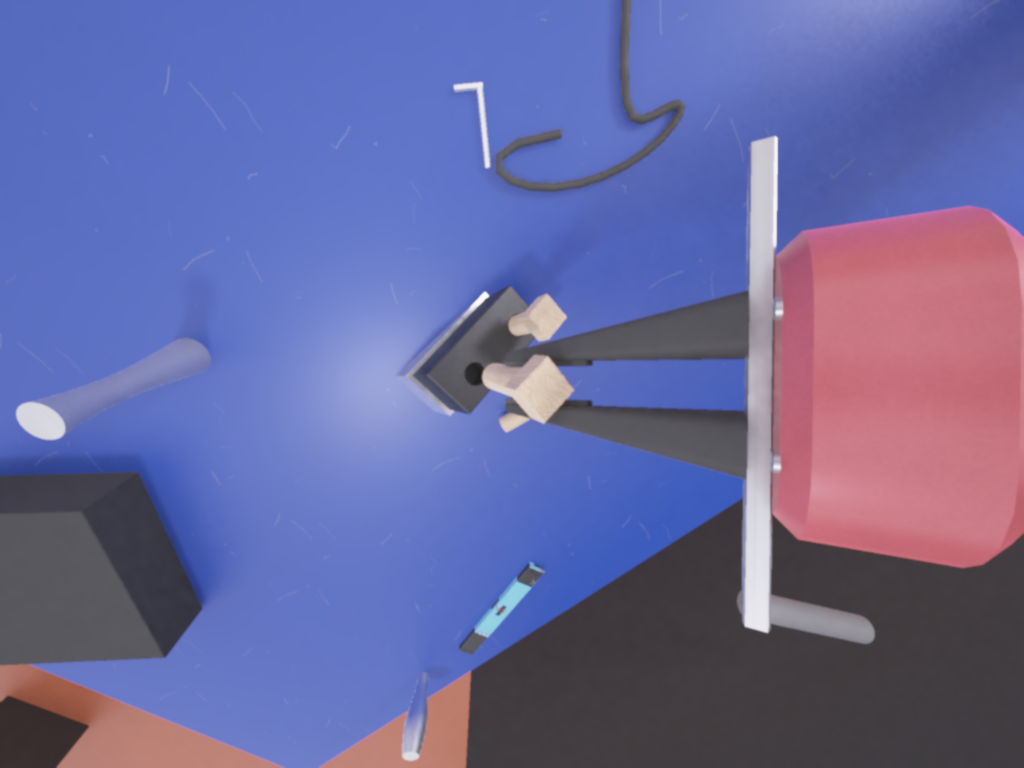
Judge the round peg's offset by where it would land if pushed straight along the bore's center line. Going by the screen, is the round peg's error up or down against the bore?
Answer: The error is down on the screen.
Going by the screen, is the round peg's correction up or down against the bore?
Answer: The correction is up on the screen.
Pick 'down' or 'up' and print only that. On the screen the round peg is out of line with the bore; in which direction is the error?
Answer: down
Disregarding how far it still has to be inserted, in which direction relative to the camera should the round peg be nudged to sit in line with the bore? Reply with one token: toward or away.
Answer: away
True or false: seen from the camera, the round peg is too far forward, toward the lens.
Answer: True
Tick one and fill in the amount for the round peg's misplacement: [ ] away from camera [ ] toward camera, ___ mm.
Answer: Toward camera, 5 mm
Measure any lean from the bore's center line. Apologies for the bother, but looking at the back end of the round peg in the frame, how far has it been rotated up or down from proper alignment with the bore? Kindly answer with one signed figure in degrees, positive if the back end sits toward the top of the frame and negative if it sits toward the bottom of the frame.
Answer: -6°
